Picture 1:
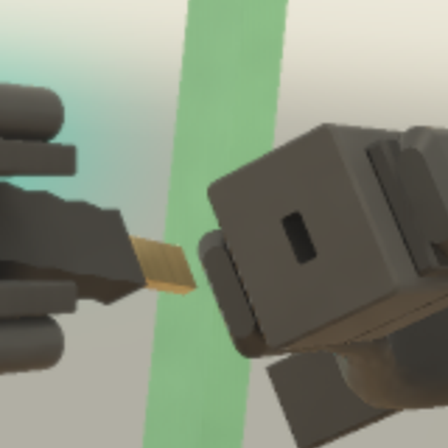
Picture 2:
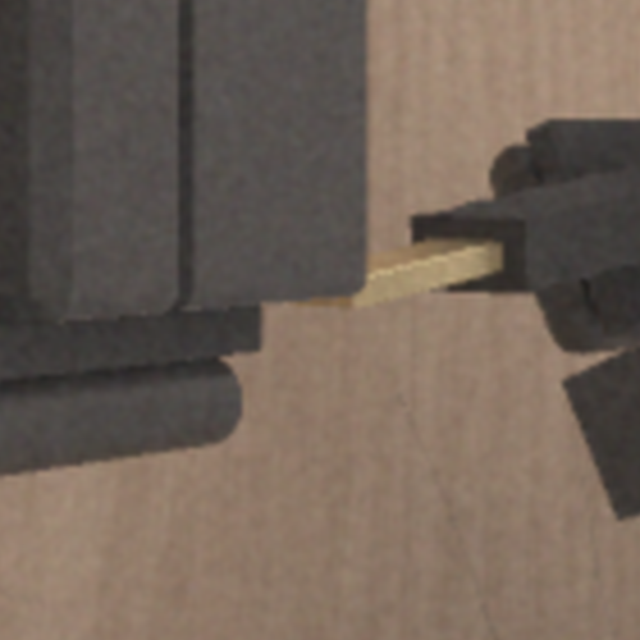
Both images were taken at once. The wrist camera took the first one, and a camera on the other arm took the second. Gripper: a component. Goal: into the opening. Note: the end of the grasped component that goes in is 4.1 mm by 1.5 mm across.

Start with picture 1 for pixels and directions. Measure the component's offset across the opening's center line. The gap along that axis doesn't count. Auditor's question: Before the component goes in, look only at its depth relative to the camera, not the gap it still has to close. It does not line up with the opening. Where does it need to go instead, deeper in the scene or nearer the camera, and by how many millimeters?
Nearer the camera, 6.9 mm

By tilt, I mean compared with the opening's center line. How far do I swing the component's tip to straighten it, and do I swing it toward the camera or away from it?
4.0°, toward the camera

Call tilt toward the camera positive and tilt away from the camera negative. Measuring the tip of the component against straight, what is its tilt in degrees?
-4.0°

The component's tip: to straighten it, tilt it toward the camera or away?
Toward, by 4.0°.

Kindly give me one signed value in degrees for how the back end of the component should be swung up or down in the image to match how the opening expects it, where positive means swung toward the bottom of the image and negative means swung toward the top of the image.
+5.6°

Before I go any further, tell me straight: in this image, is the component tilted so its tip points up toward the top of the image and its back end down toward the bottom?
No

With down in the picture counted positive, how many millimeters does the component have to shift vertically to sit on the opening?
-2.7 mm
